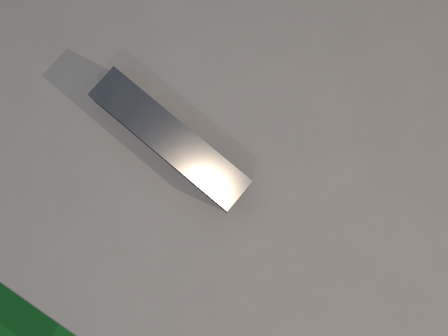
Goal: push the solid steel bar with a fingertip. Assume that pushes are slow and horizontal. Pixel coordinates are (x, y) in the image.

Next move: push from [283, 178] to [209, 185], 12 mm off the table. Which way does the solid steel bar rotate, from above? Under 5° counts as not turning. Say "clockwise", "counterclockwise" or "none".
clockwise
